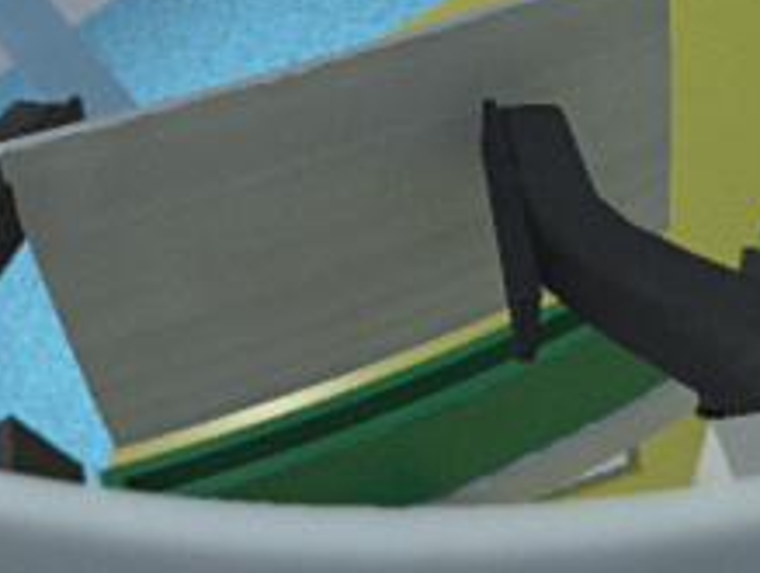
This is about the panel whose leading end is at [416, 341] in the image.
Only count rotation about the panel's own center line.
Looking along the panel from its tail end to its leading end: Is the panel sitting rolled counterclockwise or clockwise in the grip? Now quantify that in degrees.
Counterclockwise, 25°
